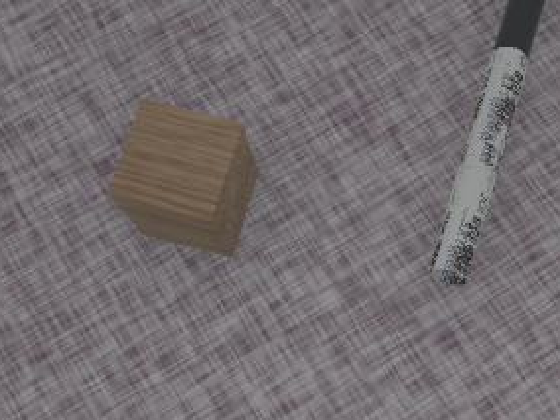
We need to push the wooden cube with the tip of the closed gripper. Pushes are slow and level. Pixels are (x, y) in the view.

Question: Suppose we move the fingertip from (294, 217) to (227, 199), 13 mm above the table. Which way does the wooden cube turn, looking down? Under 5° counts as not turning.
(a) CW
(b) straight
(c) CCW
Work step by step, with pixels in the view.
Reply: In the view, it goes mostly left.
The center of mass is at (189, 182). Projected to the push's height, it's at (193, 190).
The push's line passes through the center of mass.
Pushing left, through the center of mass, slides it with almost no turn.
Answer: b
